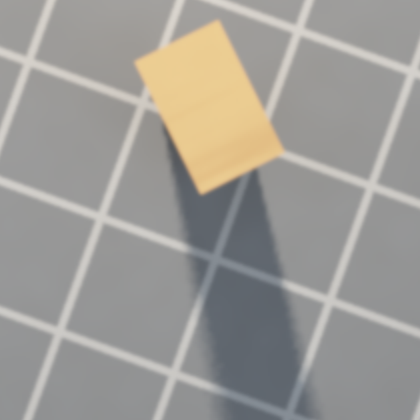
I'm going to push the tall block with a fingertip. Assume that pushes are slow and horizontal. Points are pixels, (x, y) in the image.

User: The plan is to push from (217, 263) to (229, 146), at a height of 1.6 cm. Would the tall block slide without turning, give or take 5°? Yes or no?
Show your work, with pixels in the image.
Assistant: In the image, it goes mostly up.
The center of mass is at (206, 115). Projected to the push's height, it's at (204, 119).
The push's line passes right of the center of mass.
Pushing up, right of the center of mass, turns it counterclockwise.
Answer: No
